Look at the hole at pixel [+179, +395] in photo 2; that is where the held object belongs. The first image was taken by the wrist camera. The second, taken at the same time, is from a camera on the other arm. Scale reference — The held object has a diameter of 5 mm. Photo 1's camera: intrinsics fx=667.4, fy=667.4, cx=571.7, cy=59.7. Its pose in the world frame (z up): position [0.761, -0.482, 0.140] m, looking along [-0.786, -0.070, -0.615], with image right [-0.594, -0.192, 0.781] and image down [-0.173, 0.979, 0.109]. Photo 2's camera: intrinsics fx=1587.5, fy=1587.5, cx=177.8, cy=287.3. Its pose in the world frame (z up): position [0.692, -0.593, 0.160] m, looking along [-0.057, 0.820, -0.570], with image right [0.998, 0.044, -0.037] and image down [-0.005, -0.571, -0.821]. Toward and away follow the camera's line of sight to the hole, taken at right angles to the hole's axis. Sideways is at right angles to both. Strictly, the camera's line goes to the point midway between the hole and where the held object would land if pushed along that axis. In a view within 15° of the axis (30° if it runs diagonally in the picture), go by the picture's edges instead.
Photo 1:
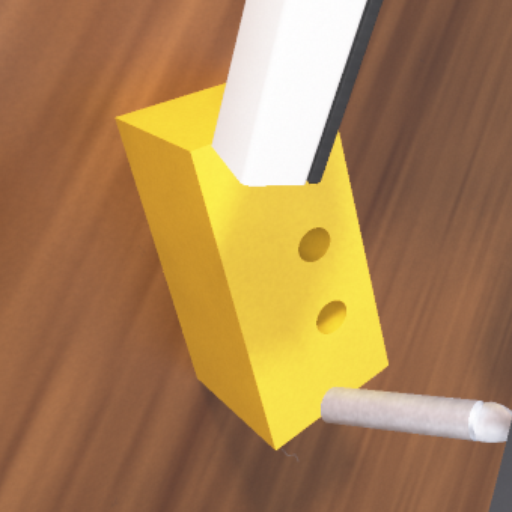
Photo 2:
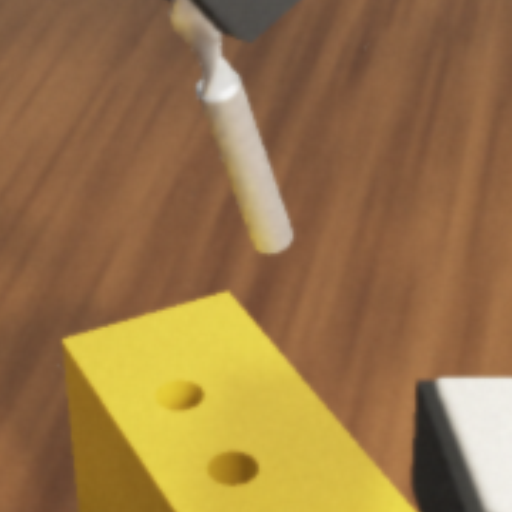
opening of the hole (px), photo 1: (331, 317)
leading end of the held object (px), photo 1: (329, 404)
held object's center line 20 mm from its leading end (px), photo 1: (438, 416)
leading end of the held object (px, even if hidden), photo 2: (273, 240)
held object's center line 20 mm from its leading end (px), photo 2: (233, 127)
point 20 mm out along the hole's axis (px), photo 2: (173, 265)
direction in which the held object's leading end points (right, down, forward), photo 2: [0.27, 0.62, 0.73]
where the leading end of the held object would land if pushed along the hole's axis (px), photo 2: (274, 371)
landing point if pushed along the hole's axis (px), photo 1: (264, 354)

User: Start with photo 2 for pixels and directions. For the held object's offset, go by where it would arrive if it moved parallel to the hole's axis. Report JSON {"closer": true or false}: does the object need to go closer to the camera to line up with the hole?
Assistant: {"closer": true}

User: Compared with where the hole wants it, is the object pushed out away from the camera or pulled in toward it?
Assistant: Pushed out

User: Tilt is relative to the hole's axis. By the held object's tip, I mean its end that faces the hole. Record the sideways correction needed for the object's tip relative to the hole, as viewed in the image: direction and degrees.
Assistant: Left, 14°

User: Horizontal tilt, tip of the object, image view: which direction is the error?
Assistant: Right

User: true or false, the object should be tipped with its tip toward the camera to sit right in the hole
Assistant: true

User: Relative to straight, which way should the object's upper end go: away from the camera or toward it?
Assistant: Its upper end should go away from the camera.

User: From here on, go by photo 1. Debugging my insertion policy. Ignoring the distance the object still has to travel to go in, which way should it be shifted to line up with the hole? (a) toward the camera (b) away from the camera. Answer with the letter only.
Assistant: b
